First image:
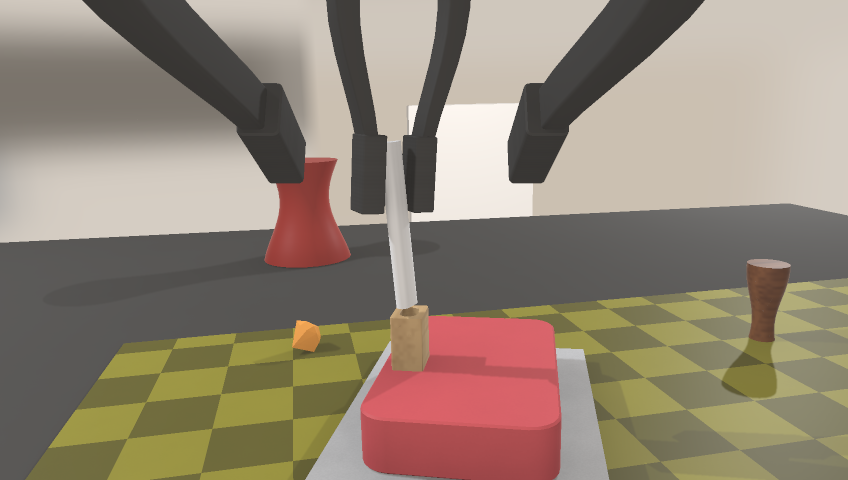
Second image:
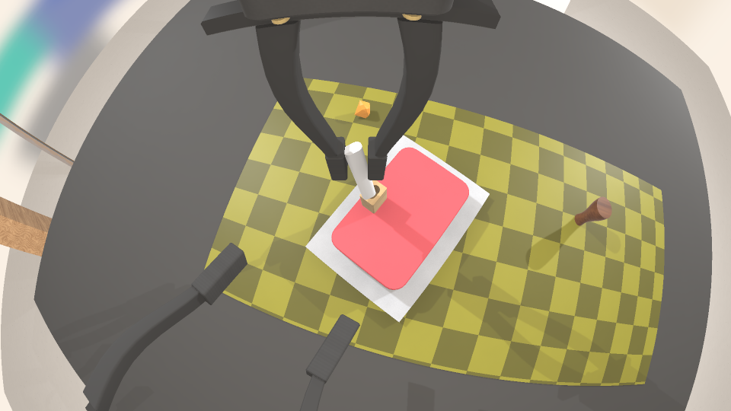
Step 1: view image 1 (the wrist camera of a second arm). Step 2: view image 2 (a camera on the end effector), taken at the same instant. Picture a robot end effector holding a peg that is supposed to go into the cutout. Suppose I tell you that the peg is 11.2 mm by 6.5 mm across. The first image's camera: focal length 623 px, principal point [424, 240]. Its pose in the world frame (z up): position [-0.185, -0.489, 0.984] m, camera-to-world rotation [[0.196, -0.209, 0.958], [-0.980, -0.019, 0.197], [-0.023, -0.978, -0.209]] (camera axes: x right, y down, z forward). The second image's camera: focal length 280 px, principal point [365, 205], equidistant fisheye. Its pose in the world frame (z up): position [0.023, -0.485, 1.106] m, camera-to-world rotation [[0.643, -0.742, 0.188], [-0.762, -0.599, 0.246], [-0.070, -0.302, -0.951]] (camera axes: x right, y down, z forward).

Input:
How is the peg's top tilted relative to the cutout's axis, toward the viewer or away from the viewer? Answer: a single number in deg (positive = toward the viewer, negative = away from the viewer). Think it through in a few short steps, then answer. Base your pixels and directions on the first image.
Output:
If it were straight, the peg would be seen about 72° from end-on
It's seen about 71° from end-on
Its top leans 72 - 71 = 1° toward the viewer, so its lower end points away from the viewer
Final answer: +1
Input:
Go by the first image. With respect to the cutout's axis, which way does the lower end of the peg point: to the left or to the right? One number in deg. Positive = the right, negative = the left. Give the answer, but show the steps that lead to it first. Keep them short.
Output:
Lower end at [407, 304]
50 mm back along its center line: [395, 193]
If it were straight, that would be at [403, 193]
The difference has a component of 8.5 px to the left
At about 2.34 px/mm, that's 8.5 / 2.34 = 3.6 mm
Its top leans asin(3.6 / 50) = 4° that way, so its lower end points to the right
Final answer: +4
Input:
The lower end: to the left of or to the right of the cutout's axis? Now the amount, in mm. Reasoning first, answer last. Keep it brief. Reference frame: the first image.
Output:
Lower end at [407, 304], cutout at [409, 311]
Gap along the axis ≈ 4.9 mm
Pushed straight in, it lands at [407, 315]
Its miss has a component of 2.3 px to the left
Scale that way ≈ 2.22 px/mm
Offset = 2.3 / 2.22 = 1.0 mm
Final answer: left, 1.0 mm
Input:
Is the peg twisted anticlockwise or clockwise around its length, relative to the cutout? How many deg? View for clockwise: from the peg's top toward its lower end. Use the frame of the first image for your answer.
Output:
clockwise, 25 degrees
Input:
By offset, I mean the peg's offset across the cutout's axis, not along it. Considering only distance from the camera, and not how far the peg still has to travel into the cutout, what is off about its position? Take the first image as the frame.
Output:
It is too close to the camera
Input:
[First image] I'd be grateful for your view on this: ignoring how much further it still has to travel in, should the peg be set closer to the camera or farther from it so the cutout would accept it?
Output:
farther
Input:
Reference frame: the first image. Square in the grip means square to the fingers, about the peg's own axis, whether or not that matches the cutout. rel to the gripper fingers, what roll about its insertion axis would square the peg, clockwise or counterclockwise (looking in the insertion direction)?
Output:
clockwise
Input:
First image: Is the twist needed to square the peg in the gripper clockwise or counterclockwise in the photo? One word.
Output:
clockwise
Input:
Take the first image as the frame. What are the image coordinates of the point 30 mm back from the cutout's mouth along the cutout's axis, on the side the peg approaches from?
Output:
[407, 247]
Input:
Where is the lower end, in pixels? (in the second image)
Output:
[368, 194]
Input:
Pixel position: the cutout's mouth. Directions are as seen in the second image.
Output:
[373, 191]
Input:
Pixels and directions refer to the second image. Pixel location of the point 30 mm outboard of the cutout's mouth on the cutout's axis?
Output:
[371, 177]
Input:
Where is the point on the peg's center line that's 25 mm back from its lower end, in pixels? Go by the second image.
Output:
[364, 181]
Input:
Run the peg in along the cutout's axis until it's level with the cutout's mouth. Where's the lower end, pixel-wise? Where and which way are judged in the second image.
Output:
[369, 196]
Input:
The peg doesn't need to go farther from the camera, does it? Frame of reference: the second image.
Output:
Yes, it does.
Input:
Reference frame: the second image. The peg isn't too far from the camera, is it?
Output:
No, it isn't.
